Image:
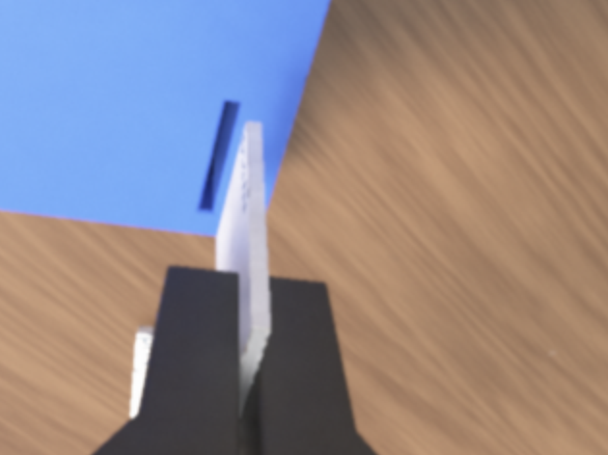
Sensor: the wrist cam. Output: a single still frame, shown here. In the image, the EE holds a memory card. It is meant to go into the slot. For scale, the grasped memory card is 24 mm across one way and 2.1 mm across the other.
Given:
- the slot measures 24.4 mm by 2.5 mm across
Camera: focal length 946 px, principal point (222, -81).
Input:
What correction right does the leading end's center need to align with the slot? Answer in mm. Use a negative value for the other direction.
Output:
-2.9
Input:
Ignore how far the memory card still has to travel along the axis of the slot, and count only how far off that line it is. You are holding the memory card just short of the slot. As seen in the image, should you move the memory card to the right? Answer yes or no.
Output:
No
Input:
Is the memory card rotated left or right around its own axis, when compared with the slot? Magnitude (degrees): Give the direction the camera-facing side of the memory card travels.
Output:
0°
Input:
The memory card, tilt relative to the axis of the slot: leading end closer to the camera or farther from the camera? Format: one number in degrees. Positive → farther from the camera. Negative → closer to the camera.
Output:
0
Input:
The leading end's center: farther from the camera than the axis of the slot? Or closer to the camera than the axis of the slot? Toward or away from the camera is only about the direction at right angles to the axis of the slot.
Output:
closer
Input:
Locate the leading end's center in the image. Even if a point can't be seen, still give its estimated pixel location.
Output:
(238, 180)
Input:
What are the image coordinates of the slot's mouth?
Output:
(218, 159)
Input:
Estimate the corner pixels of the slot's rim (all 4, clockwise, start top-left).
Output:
(225, 101), (241, 103), (213, 213), (198, 211)
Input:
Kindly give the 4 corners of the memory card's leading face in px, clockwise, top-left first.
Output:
(246, 120), (261, 122), (231, 235), (217, 233)
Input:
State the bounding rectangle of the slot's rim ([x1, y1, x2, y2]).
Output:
[198, 101, 241, 213]
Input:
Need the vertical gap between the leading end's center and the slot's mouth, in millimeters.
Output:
8.5
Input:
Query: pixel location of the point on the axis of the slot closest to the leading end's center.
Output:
(218, 202)
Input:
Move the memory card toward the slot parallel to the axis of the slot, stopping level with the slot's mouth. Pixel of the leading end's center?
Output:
(237, 137)
